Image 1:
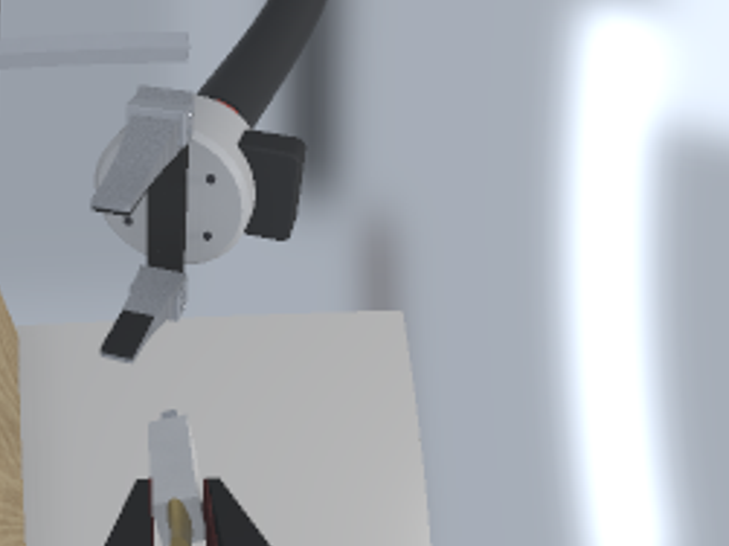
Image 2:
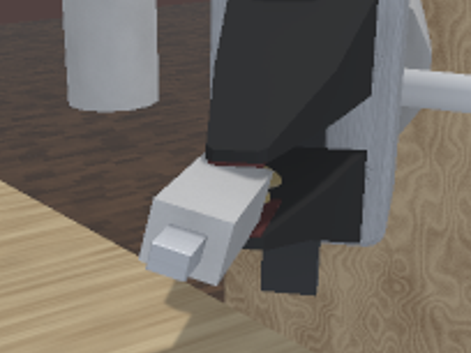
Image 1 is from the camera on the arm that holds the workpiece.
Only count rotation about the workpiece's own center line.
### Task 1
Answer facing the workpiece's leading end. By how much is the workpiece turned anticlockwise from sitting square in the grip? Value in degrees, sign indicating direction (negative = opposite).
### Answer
-14
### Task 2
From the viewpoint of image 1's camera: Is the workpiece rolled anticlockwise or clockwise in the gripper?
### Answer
Anticlockwise
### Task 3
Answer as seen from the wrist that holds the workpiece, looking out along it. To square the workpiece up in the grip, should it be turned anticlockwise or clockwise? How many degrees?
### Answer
14° clockwise
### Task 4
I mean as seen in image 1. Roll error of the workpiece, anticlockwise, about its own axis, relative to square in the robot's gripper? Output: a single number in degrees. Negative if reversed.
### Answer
14
